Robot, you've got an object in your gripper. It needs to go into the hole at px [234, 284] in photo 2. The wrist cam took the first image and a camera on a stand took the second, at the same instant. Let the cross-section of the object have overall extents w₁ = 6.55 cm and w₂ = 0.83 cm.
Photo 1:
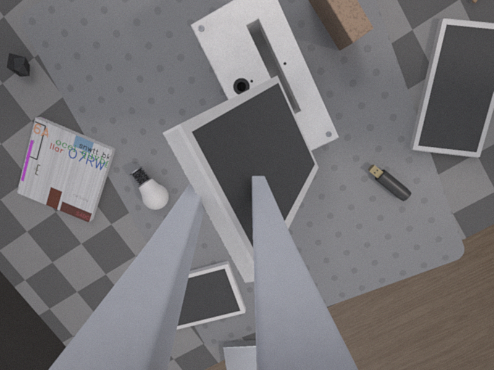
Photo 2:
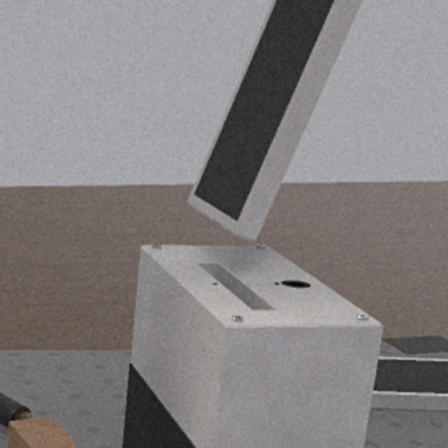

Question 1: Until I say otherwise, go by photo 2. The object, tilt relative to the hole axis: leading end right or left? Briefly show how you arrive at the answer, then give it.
Leading end at (218, 222)
50 mm back along its center line: (269, 104)
If it were straight, that would be at (231, 97)
The difference has a component of 38.4 px right
At about 2.57 px/mm, that's 38.4 / 2.57 = 14.9 mm
Its top leans asin(14.9 / 50) = 17° that way, so its leading end points left
Answer: left
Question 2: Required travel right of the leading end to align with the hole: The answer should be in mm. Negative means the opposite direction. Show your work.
Leading end at (218, 222), hole at (234, 284)
Gap along the axis ≈ 15.5 mm
Pushed straight in, it lands at (214, 259)
Its miss has a component of 23.0 px left
Scale that way ≈ 2.54 px/mm
Offset = 23.0 / 2.54 = 9.1 mm
Answer: 9.1
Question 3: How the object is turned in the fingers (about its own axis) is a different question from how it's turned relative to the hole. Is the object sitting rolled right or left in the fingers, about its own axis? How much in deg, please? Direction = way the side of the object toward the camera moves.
28° right
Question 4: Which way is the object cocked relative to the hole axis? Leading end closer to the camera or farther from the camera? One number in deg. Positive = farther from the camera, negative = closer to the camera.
-8
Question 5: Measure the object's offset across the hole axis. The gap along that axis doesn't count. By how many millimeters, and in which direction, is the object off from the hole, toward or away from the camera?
36.9 mm away from the camera
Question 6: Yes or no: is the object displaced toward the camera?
No
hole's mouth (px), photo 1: (274, 69)
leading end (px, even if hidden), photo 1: (293, 124)
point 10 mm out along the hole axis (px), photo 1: (274, 68)
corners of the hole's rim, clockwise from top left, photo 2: (196, 262), (218, 262), (277, 309), (253, 310)
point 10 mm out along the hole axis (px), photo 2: (237, 259)
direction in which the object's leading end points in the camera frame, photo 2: [-0.36, 0.89, 0.27]
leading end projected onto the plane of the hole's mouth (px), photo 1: (292, 122)
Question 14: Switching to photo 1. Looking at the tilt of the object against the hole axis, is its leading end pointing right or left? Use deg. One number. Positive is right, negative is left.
16
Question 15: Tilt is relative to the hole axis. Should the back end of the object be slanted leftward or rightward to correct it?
It should be slanted rightward.
